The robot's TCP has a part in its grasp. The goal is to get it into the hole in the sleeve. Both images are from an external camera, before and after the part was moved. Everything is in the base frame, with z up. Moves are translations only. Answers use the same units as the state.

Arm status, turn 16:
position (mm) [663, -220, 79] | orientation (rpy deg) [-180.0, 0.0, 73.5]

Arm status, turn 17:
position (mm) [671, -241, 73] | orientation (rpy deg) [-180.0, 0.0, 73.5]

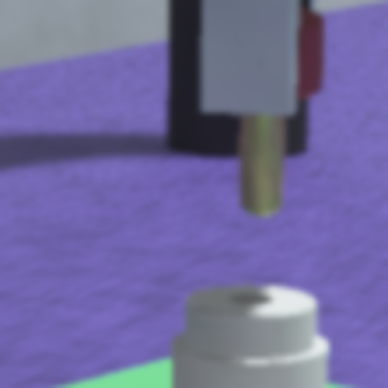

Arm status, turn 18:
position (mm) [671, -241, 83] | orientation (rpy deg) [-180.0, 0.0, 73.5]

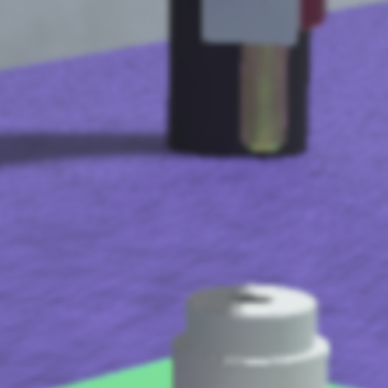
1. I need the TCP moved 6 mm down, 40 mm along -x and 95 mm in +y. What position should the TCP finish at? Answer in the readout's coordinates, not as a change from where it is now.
[631, -146, 77]

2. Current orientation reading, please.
[-180.0, 0.0, 73.5]

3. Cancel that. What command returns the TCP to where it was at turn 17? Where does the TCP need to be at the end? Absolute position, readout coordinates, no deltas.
[671, -241, 73]
